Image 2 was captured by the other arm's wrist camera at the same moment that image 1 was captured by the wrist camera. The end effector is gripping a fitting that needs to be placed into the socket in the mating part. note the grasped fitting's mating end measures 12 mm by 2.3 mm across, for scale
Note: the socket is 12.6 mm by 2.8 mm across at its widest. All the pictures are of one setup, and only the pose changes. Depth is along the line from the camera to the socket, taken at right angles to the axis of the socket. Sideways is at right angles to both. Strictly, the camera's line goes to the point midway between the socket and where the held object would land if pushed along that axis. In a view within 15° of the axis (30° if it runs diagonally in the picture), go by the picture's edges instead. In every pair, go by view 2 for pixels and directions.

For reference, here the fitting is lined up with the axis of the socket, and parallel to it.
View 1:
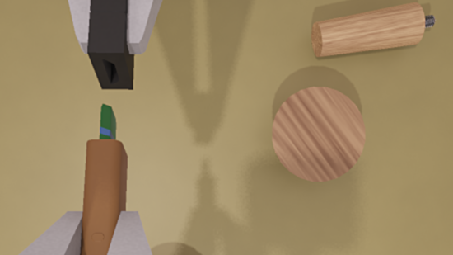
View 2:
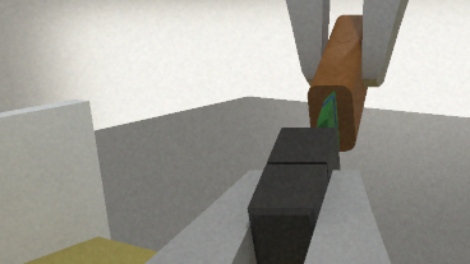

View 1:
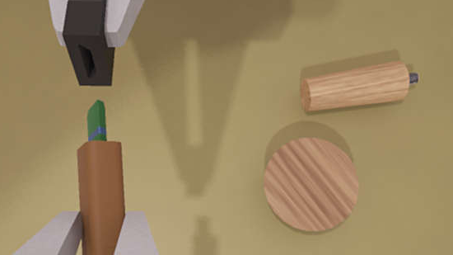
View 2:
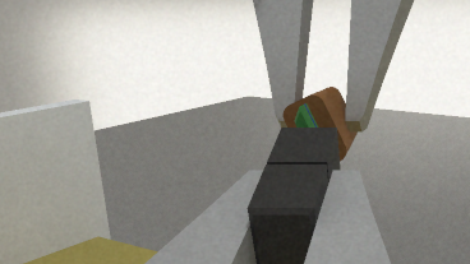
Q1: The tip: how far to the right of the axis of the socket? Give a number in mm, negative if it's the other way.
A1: -2.9

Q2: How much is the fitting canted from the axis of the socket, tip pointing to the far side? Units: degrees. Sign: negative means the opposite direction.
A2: -22

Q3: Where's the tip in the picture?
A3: (308, 139)

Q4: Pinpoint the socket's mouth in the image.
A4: (314, 177)

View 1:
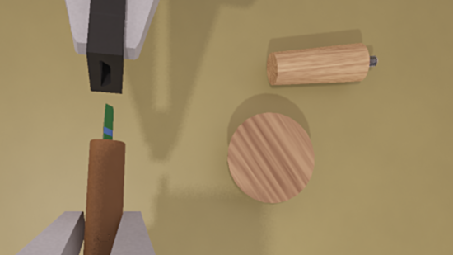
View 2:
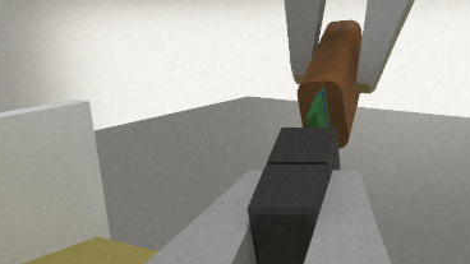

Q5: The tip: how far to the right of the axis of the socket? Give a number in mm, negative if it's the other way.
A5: -1.8

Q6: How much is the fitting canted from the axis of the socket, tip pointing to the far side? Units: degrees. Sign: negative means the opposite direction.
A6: -3

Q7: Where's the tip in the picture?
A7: (315, 138)

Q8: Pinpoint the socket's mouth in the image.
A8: (314, 177)

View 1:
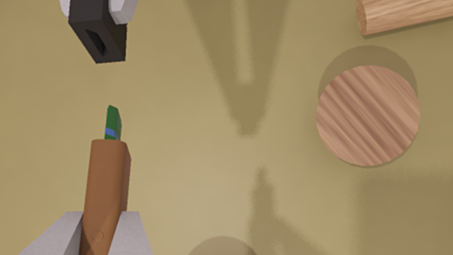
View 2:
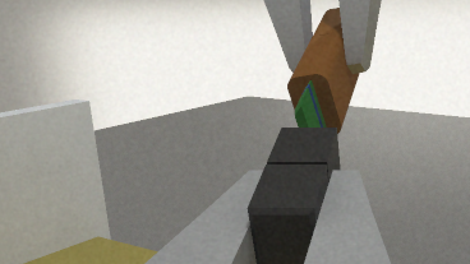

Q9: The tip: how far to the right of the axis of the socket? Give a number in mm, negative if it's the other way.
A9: -4.2

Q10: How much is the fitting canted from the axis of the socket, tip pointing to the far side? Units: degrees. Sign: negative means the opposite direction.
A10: 2

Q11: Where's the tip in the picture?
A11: (304, 131)

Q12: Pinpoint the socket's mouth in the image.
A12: (314, 177)
